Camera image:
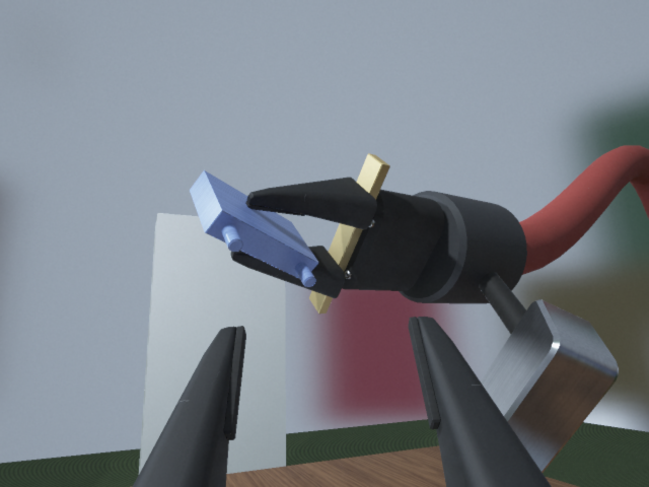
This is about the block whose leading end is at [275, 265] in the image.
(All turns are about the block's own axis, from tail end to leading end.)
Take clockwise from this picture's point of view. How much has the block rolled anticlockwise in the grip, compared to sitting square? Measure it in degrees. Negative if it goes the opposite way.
-21.1
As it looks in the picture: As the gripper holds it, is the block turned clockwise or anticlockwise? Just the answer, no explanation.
clockwise
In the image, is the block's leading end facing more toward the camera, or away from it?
toward
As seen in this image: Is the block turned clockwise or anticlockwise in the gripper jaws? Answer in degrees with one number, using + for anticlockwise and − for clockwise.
-21.1
